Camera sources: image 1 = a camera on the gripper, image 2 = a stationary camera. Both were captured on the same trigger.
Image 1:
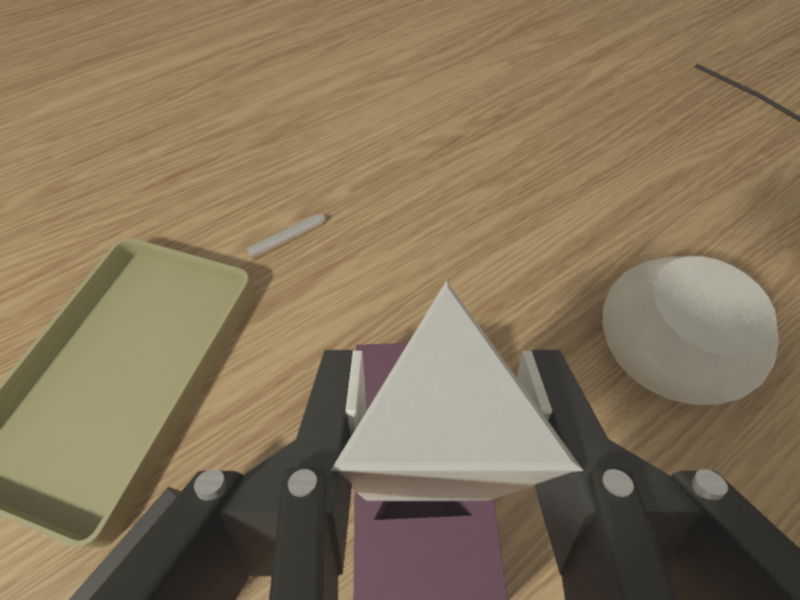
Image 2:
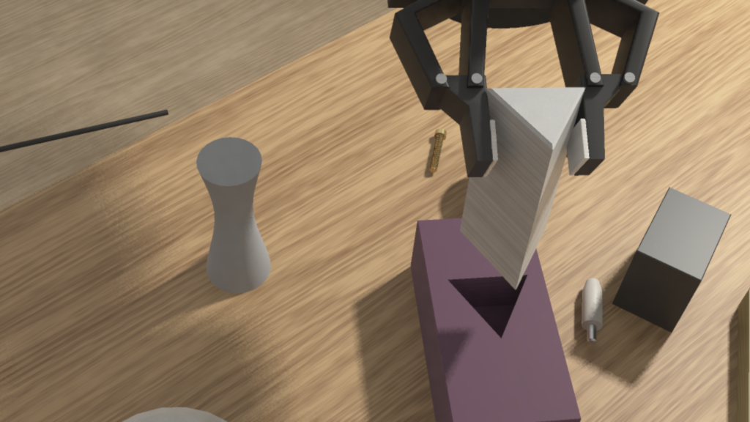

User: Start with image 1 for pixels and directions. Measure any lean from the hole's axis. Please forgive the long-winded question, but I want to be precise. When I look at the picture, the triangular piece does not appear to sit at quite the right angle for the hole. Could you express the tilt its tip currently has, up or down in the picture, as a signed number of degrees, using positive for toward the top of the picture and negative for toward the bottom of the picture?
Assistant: +3.4°

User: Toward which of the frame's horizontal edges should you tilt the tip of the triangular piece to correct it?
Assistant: Toward the bottom edge

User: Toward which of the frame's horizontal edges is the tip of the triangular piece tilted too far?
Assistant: Toward the top edge

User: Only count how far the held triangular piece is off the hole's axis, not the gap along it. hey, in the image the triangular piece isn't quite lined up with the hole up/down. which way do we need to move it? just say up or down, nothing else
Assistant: down

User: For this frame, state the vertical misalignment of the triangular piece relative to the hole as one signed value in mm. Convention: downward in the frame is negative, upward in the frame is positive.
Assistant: +2.0 mm

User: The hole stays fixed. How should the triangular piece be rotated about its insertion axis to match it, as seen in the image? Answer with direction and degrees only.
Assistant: counterclockwise 2.4 degrees

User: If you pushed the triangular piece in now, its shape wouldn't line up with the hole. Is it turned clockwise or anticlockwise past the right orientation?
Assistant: It's turned clockwise past it.
